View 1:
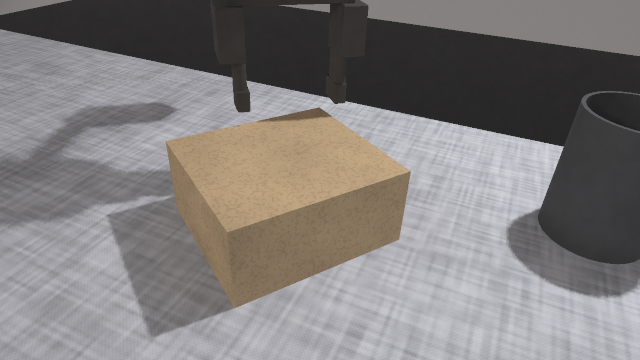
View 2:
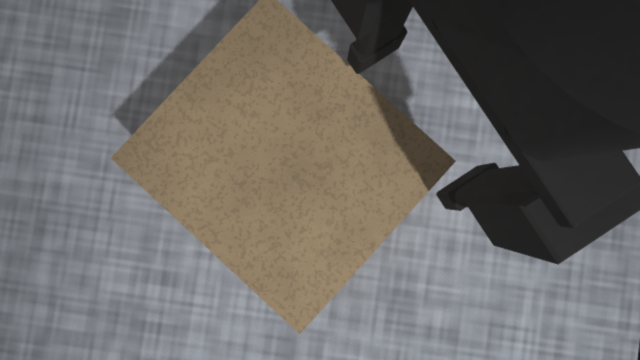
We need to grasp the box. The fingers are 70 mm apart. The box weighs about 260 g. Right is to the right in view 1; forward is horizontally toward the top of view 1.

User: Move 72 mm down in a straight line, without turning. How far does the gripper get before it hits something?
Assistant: About 12 mm
